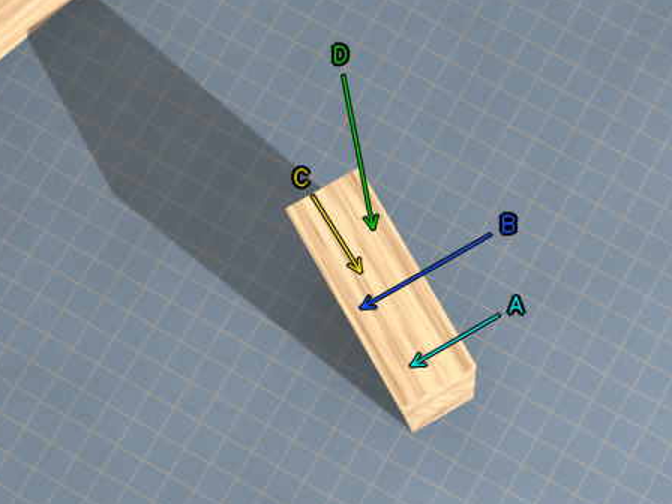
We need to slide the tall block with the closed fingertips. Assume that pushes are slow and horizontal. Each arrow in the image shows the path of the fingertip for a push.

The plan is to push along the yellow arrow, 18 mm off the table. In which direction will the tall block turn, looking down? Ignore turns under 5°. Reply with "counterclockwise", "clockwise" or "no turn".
no turn
